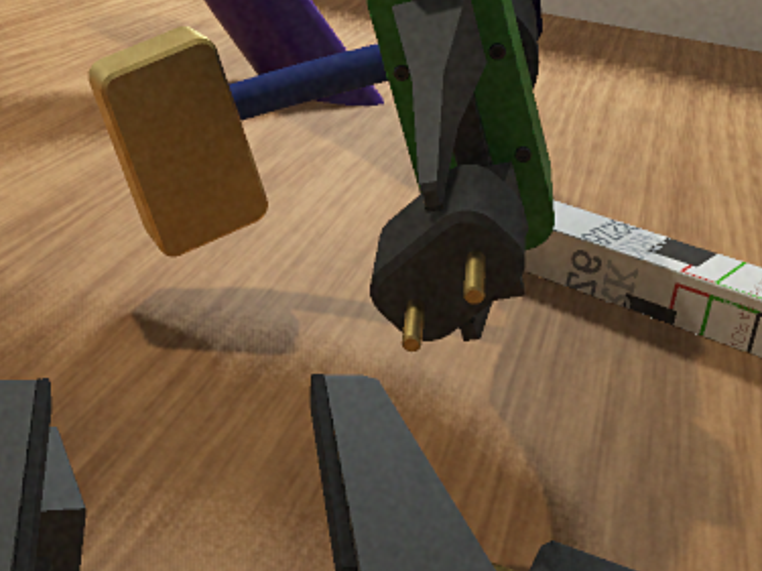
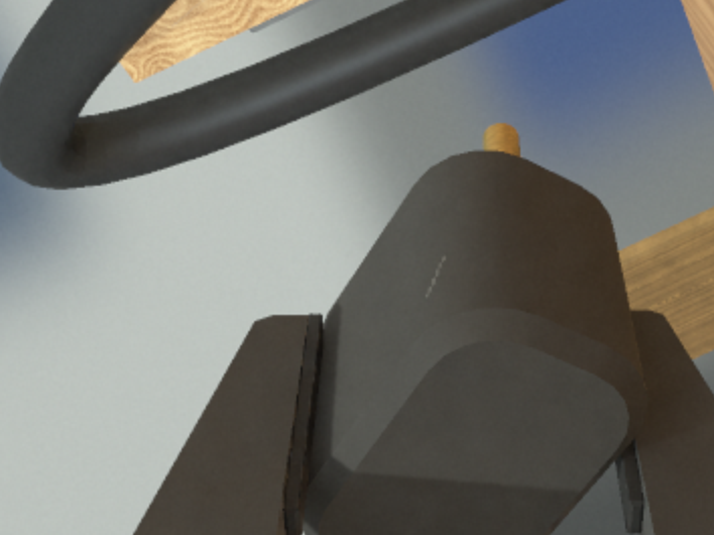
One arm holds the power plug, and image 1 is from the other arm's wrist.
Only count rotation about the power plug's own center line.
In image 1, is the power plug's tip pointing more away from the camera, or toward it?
Toward
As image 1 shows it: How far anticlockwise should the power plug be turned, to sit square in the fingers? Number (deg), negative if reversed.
-30.3
